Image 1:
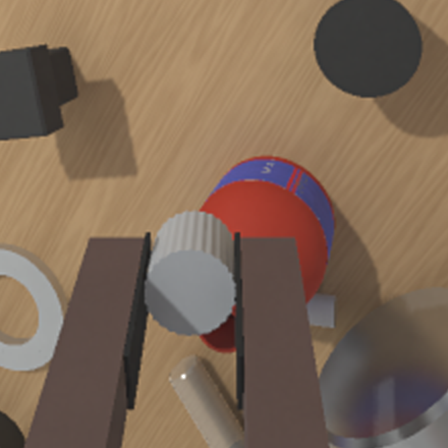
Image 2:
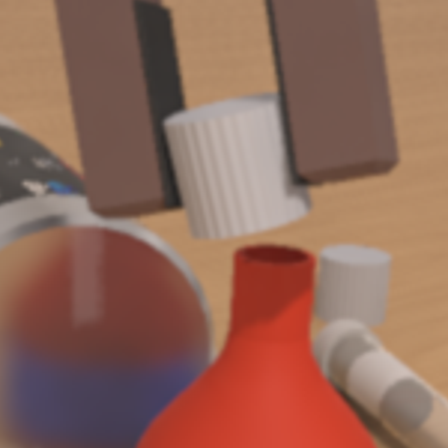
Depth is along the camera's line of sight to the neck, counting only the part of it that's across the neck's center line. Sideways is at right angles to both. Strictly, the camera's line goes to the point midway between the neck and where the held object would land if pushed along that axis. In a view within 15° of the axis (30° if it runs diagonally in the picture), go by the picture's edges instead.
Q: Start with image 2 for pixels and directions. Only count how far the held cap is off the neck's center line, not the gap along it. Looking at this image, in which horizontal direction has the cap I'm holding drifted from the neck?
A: To the left.
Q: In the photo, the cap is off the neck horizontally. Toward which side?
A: The left side
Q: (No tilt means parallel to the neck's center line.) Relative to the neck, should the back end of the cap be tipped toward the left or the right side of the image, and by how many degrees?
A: Toward the right side, 16 degrees
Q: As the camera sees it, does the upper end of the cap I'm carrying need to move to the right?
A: Yes
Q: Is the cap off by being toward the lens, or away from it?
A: Toward the lens, 31 mm.
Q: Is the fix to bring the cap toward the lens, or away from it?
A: Away from the lens, 31 mm.
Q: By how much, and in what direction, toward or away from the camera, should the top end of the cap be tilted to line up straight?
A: 3° toward the camera
